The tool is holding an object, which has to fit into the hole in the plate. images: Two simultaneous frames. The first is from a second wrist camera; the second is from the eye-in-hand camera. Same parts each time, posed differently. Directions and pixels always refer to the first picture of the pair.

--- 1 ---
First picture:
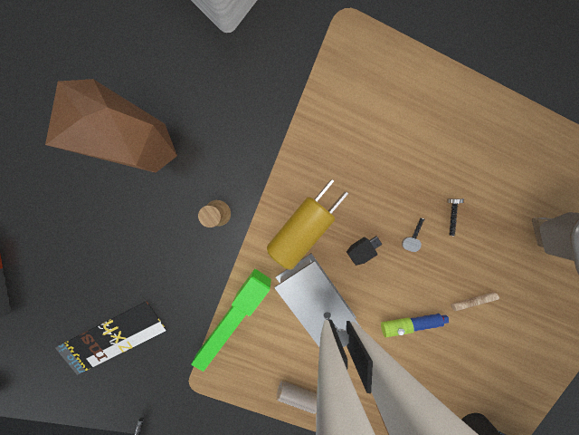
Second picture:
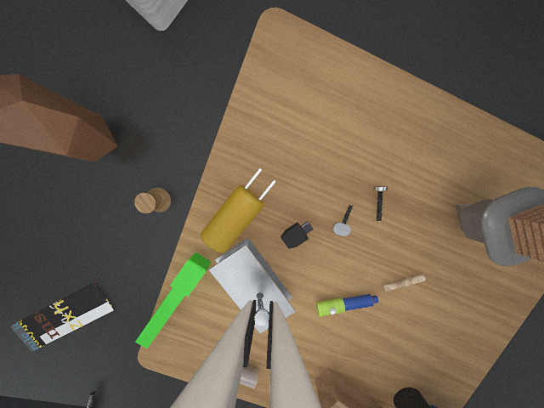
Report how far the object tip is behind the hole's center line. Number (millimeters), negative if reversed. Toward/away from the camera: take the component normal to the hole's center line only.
1.9

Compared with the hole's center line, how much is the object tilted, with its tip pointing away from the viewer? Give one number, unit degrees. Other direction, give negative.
11.6

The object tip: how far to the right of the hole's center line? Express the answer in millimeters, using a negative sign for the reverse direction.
-0.6

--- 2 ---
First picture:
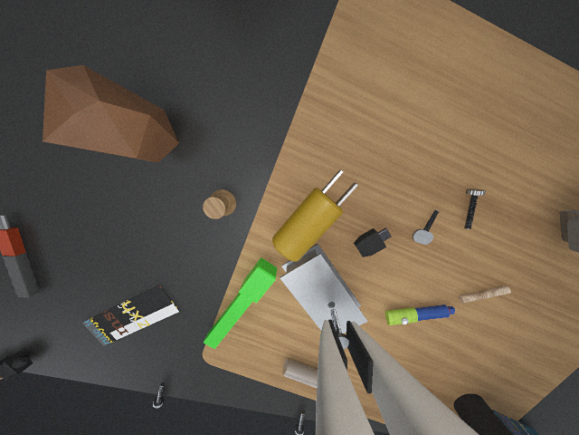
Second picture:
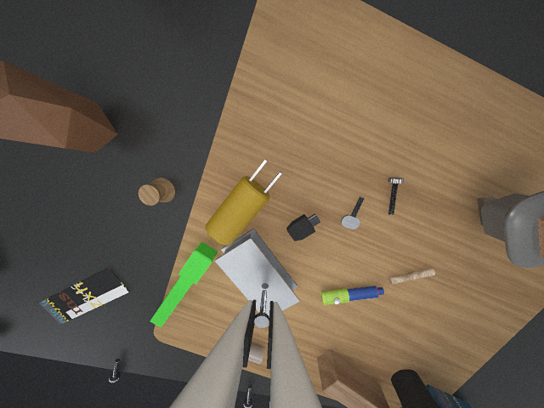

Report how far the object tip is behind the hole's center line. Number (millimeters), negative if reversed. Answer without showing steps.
0.0

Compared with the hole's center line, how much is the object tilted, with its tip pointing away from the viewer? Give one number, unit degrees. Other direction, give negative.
0.0

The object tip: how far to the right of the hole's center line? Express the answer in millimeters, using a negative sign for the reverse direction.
0.0

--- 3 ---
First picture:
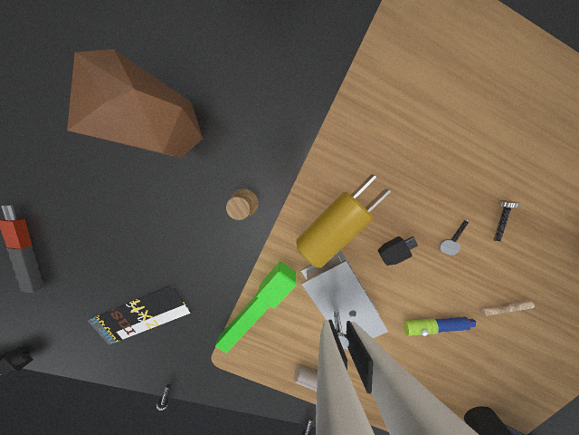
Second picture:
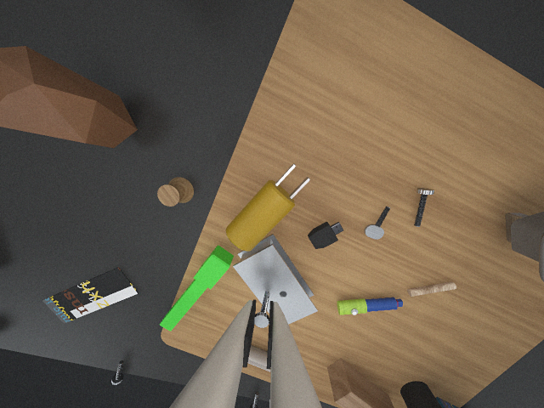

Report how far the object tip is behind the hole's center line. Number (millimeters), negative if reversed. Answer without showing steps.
-5.1

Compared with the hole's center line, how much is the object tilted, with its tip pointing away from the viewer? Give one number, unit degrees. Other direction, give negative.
4.3

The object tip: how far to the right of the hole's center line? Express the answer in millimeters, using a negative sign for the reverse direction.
-10.7

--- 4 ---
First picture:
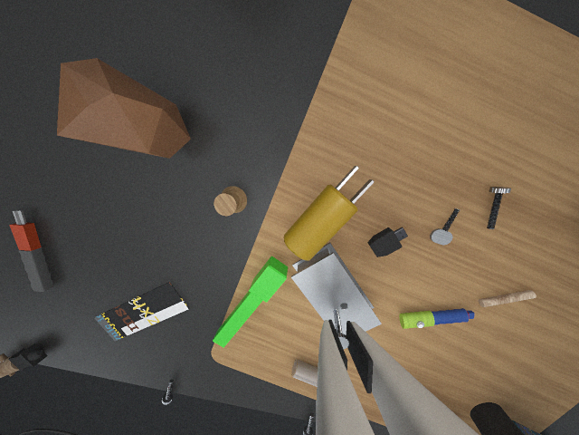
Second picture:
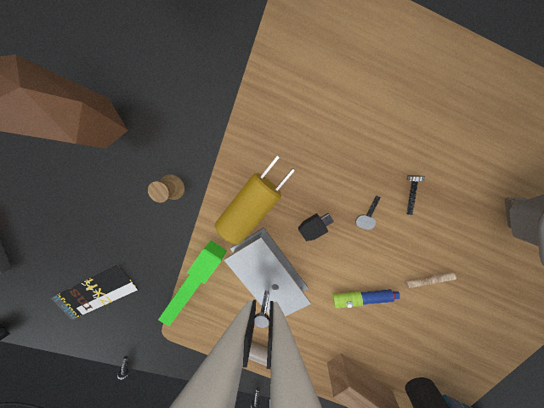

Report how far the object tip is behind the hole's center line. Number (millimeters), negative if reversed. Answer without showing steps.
0.9

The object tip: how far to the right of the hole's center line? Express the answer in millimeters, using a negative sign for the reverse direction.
-6.2

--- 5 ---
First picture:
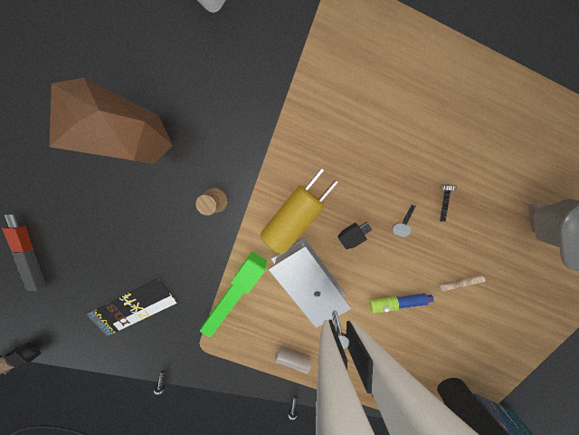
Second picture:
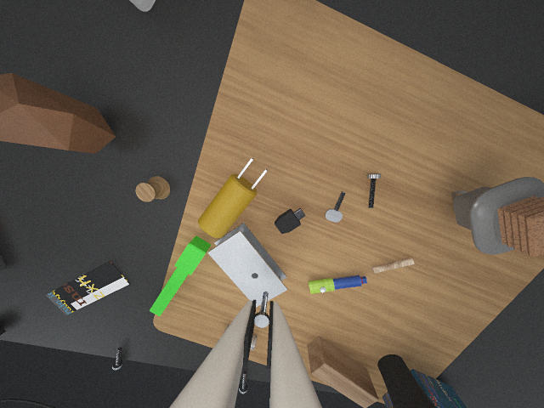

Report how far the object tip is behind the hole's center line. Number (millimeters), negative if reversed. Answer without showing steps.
3.8

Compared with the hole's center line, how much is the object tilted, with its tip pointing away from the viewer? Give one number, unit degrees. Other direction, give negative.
5.1

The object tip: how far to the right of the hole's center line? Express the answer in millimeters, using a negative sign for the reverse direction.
9.8
